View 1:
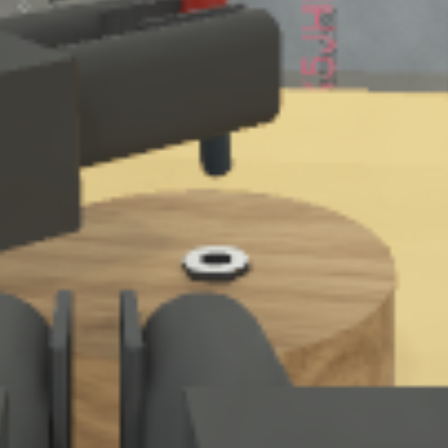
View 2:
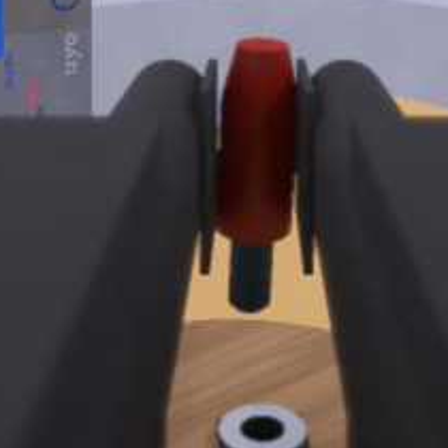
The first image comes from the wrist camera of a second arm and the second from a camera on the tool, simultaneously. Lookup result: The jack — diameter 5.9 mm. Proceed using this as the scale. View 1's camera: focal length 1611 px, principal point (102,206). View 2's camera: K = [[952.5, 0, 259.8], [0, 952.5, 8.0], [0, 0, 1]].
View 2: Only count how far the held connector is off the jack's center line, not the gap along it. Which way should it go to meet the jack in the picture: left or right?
Right

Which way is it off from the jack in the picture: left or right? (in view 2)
Left

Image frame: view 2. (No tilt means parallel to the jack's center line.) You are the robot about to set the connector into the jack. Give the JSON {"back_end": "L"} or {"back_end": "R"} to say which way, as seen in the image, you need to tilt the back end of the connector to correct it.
{"back_end": "L"}

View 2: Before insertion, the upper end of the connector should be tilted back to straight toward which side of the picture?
Left

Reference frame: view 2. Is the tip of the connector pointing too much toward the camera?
No

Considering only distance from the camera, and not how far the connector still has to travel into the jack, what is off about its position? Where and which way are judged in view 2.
It is too far from the camera

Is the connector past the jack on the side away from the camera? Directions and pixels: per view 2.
Yes
